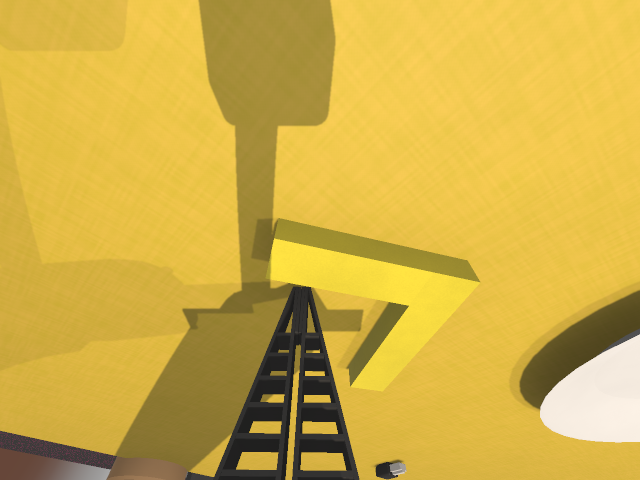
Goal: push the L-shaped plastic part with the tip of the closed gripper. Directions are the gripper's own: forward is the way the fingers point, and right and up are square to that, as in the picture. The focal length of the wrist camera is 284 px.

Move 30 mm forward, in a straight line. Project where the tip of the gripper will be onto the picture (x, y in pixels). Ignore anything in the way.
(305, 255)

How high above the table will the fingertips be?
-26 mm

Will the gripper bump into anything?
Yes

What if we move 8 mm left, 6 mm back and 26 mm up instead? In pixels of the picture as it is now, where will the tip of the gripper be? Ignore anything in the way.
(280, 265)

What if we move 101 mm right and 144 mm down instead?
(428, 408)

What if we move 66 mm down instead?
(305, 359)
